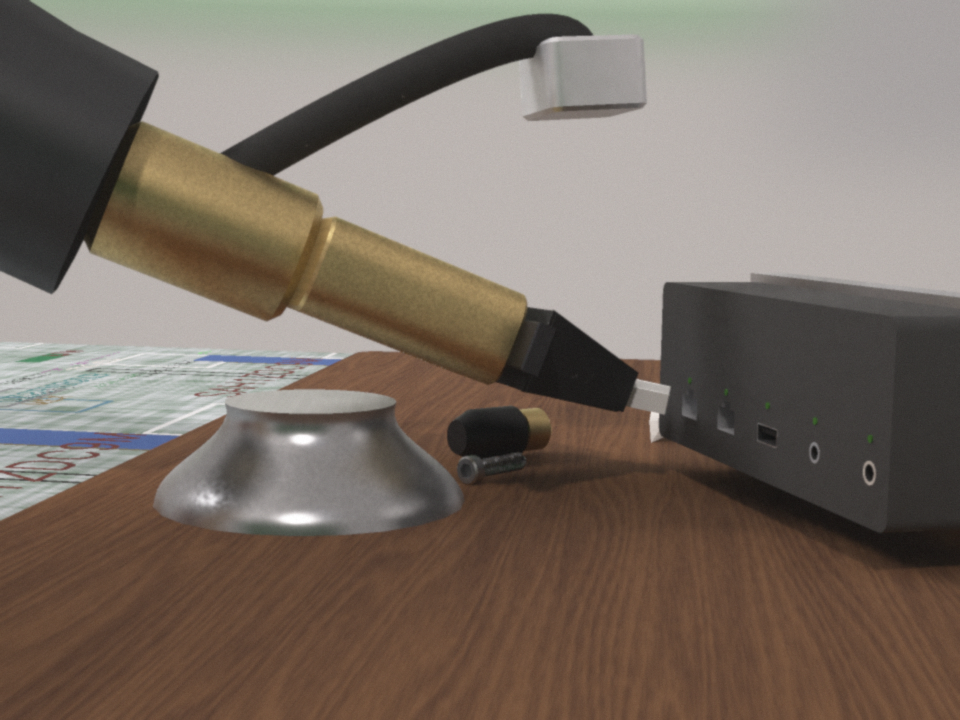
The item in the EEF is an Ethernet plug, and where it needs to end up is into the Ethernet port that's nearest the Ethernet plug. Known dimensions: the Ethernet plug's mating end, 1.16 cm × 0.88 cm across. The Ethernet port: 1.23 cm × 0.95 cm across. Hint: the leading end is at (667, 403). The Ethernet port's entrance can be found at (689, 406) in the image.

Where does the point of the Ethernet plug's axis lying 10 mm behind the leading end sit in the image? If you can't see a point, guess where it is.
(637, 397)
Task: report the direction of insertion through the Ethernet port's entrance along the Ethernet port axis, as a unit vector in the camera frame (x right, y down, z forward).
[0.97, -0.01, 0.25]
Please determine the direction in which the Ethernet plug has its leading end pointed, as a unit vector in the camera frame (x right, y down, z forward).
[0.97, 0.21, -0.14]
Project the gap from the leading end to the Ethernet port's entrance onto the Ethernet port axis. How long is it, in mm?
8 mm
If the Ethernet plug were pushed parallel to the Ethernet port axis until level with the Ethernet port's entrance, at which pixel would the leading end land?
(689, 403)
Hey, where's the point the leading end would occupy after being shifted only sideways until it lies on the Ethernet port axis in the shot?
(667, 407)
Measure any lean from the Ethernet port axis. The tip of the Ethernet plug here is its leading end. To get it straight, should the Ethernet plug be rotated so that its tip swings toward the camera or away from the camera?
Away from the camera
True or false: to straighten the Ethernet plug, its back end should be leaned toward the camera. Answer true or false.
true
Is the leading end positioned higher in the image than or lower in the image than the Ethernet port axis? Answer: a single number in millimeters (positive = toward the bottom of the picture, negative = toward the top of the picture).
-1
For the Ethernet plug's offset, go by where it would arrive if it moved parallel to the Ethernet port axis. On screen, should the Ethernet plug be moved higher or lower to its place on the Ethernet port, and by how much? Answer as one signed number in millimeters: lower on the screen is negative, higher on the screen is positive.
-1 mm
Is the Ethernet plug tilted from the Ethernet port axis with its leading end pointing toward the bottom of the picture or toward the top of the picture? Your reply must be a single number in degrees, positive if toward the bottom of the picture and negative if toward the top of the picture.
14
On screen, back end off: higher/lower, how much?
Higher, 14°
